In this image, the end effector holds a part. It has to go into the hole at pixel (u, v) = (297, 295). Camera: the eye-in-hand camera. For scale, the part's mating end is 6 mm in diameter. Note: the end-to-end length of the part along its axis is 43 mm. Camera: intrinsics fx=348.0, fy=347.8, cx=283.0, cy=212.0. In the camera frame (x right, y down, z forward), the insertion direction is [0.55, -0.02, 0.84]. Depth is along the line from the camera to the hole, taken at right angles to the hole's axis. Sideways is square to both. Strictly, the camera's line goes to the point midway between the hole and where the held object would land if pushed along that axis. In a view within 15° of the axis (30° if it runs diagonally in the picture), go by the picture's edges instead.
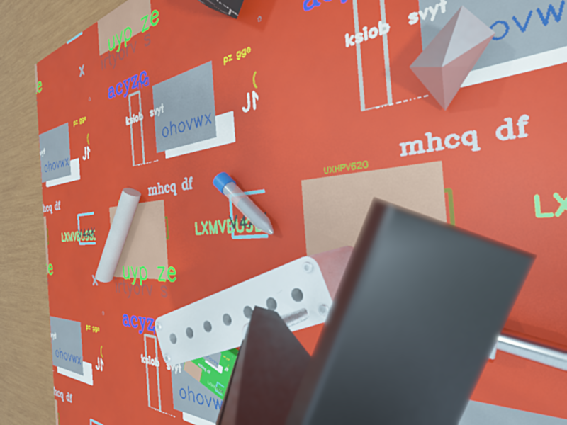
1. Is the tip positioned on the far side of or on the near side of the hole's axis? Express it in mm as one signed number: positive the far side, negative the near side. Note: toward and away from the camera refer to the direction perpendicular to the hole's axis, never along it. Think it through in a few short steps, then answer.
Tip at x=304, y=314, hole at x=297, y=295
Gap along the axis ≈ 4.4 mm
Pushed straight in, it lands at x=308, y=311
Its miss has a component of 3.2 px to the near side
Scale that way ≈ 1.66 px/mm
Offset = 3.2 / 1.66 = 1.9 mm
Answer: -1.9
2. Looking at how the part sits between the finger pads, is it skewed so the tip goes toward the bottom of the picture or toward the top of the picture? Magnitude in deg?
0°
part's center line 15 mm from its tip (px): x=288, y=320
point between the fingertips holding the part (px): x=259, y=325
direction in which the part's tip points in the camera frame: [0.52, 0.07, 0.85]
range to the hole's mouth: 18.1 cm
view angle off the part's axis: 30°
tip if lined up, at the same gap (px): x=292, y=297
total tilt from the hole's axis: 6°
